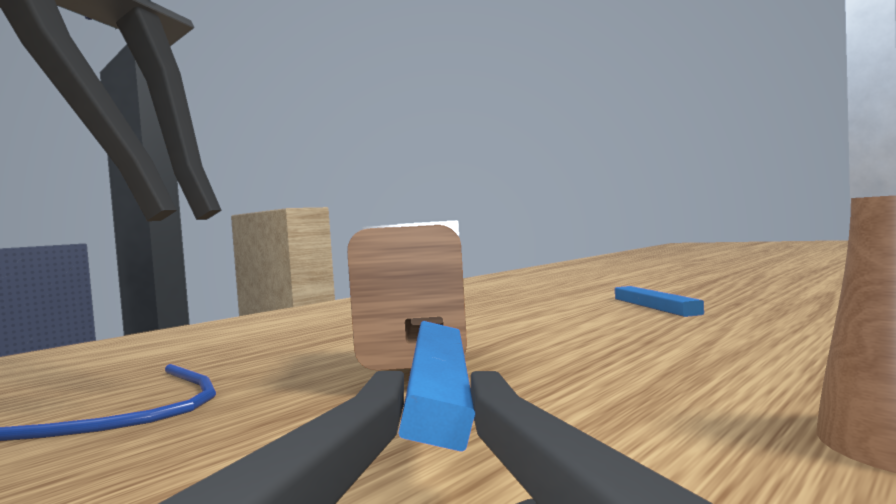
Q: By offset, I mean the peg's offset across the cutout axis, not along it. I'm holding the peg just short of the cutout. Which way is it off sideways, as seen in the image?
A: Right.

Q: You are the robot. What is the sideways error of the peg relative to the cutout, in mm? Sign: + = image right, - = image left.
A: +6.5 mm

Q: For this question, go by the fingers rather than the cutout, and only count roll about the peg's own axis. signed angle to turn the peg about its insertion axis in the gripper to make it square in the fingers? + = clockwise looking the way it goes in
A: -13.0°

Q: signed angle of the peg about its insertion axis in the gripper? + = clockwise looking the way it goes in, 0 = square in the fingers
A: +13.0°

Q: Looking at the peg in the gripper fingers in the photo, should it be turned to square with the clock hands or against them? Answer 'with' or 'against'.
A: against

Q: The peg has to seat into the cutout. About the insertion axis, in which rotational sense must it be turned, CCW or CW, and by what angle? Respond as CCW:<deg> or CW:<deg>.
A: CCW:16.9

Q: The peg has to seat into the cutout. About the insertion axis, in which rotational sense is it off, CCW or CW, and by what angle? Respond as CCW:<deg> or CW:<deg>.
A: CW:16.9

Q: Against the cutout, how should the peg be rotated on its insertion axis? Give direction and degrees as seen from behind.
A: Anticlockwise 16.9°
